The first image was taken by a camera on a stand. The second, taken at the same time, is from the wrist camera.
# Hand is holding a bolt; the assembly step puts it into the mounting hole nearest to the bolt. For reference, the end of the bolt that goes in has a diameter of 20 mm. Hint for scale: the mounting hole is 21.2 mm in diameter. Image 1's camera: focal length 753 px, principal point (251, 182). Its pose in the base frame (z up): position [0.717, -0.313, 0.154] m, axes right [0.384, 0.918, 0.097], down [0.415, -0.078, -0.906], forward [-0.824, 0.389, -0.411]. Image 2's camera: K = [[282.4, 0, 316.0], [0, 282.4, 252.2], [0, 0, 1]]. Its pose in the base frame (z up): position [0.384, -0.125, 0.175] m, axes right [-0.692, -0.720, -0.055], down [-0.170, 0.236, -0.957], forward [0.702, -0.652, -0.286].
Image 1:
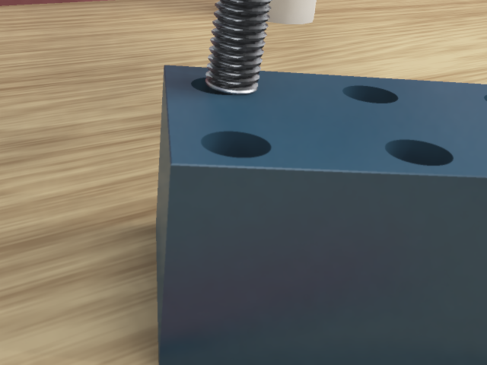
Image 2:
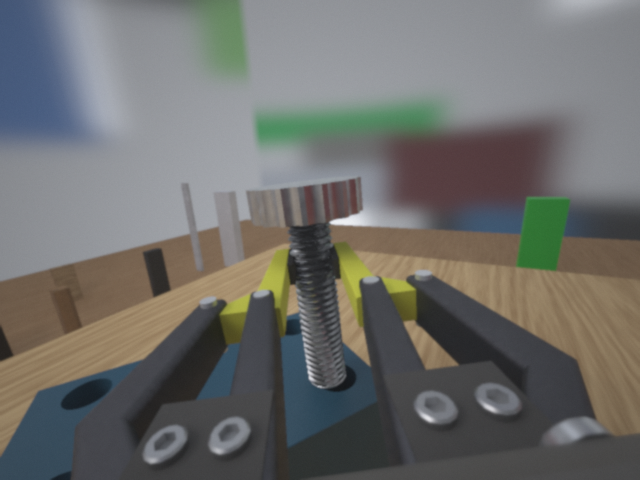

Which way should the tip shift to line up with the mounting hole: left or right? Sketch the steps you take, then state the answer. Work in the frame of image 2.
Tip at (327, 375), mounting hole at (336, 376)
Gap along the axis ≈ 0.7 mm
Pushed straight in, it lands at (327, 376)
Its miss has a component of 8.5 px left
Scale that way ≈ 1.92 px/mm
Offset = 8.5 / 1.92 = 4.4 mm
So: right
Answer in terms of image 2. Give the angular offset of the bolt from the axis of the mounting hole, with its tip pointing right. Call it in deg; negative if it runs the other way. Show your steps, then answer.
Tip at (327, 375)
50 mm back along its center line: (316, 287)
If it were straight, that would be at (322, 287)
The difference has a component of 6.4 px left
At about 2.13 px/mm, that's 6.4 / 2.13 = 3.0 mm
Its tail end leans asin(3.0 / 50) = 3° that way, so its tip points right
So: 3
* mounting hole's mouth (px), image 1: (219, 85)
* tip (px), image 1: (231, 86)
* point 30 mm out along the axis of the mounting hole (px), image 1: (226, 4)
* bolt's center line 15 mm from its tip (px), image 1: (236, 46)
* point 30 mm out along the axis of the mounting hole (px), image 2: (333, 325)
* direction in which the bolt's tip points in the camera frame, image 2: [0.11, 0.95, 0.29]
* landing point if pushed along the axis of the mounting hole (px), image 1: (230, 88)
